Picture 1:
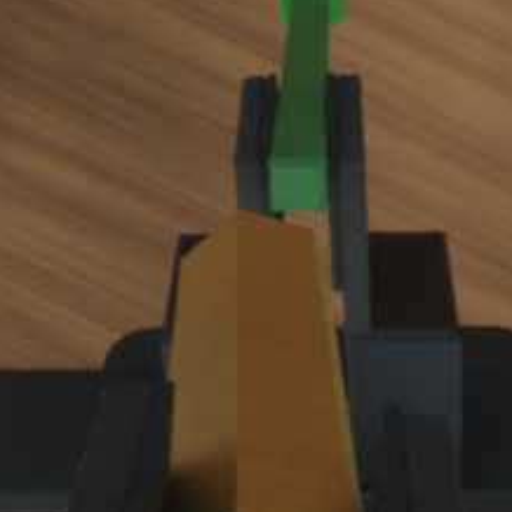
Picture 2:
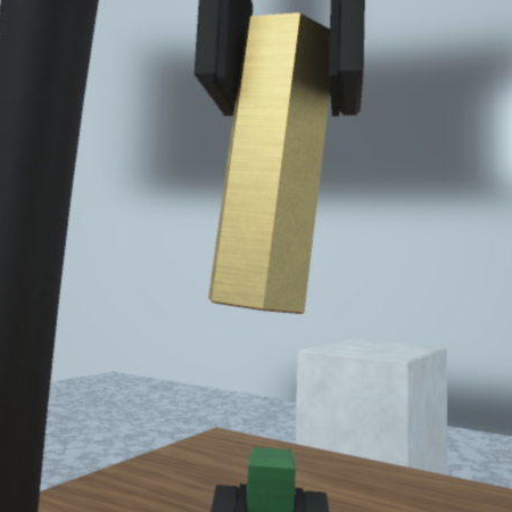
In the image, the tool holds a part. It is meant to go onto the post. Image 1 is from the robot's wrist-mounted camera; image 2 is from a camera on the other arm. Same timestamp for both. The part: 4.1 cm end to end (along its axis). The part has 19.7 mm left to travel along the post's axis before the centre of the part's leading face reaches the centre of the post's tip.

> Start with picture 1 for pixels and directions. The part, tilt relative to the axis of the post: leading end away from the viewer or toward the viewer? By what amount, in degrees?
0.9° away

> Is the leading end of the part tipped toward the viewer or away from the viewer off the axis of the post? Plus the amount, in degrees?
0.9° away

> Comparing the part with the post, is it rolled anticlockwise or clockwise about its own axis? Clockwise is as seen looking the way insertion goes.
Clockwise

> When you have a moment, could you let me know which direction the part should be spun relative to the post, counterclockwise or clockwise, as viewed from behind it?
Counterclockwise

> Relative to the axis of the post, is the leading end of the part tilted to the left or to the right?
Left

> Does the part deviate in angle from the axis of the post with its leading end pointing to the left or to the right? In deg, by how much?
4.7° left

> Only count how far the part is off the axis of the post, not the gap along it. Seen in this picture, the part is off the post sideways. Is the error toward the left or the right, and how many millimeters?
Toward the left, 3.3 mm

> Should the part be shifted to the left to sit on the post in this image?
No
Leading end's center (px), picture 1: (256,278)
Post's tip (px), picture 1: (298,187)
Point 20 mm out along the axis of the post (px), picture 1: (291,279)
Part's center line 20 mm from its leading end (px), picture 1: (259,409)
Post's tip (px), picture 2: (272,453)
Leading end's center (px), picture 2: (254,307)
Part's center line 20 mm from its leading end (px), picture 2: (271,170)
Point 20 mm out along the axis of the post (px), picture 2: (278,306)
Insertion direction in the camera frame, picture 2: [-0.05, 0.99, -0.13]
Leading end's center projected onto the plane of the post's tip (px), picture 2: (247,451)
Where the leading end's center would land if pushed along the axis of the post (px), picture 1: (268,188)
